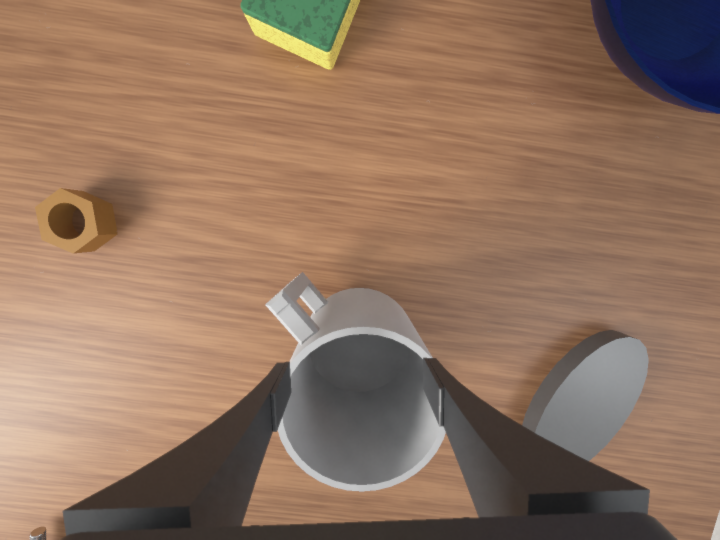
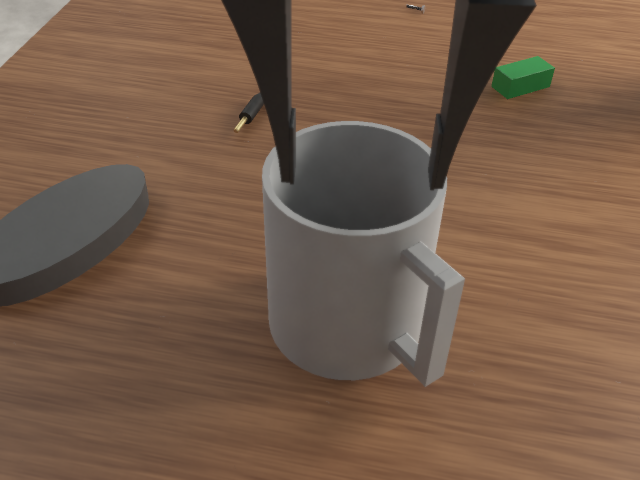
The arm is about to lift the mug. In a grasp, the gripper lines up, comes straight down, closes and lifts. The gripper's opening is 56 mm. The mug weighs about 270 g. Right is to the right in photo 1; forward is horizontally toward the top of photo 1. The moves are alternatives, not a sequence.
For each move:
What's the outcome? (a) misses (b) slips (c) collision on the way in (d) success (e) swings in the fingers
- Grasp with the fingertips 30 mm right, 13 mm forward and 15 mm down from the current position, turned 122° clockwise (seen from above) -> a
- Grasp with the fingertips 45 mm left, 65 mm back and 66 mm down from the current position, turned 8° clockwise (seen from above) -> c
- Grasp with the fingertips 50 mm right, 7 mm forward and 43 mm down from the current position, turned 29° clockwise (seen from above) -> a
